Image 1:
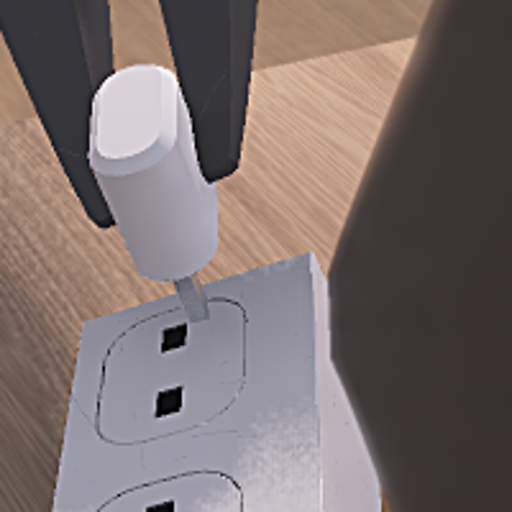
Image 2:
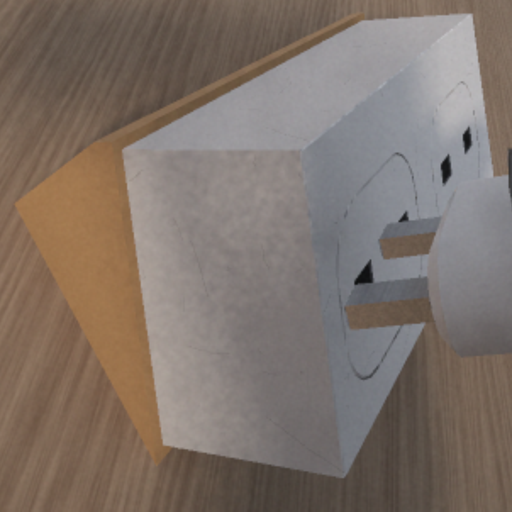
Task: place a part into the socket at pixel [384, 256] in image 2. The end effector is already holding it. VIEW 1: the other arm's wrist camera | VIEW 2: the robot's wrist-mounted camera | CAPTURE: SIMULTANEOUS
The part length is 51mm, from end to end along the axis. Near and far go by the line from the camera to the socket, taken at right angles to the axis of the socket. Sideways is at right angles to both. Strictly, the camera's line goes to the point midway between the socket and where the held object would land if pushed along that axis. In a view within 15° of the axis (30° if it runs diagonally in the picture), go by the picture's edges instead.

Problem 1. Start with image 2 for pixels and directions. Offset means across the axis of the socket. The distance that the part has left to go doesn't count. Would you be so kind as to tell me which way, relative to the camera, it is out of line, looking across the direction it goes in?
Toward the camera

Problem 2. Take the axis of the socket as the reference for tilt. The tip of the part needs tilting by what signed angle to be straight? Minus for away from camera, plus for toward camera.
-3°

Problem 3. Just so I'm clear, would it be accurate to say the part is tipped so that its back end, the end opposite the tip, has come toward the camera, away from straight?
No
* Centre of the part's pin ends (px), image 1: x=199, y=279
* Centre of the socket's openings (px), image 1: x=171, y=368
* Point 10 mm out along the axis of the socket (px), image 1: x=153, y=335
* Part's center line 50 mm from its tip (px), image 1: x=130, y=111
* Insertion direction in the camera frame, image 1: [0.42, 0.77, 0.47]
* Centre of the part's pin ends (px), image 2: x=368, y=271
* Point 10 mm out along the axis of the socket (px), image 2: x=429, y=258
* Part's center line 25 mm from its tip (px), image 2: x=503, y=255
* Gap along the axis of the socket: 6.3 mm
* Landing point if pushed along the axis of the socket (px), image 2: x=337, y=269
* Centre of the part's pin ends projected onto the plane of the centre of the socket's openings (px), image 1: x=210, y=299

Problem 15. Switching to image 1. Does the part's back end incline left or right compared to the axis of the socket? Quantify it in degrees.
Right, 4 degrees

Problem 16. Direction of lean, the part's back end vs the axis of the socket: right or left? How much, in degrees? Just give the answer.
Right, 4 degrees
